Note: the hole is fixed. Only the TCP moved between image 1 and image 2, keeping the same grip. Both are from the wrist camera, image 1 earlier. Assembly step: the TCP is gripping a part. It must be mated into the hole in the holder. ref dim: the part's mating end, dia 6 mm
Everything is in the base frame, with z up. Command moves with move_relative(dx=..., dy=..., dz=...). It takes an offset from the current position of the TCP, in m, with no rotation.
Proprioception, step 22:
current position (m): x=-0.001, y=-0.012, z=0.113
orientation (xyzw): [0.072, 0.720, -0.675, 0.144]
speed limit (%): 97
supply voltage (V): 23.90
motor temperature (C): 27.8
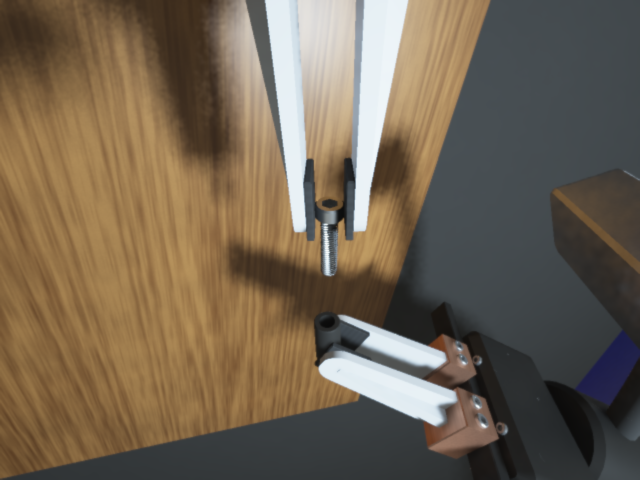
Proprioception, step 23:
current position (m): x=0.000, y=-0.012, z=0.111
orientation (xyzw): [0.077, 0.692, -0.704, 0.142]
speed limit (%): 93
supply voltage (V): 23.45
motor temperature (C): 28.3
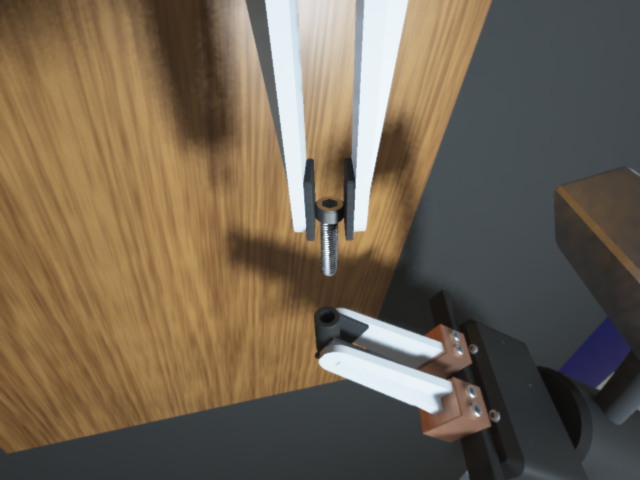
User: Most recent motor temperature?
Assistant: 28.3 C
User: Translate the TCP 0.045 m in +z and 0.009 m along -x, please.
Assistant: move_relative(dx=-0.009, dy=0.000, dz=0.045)
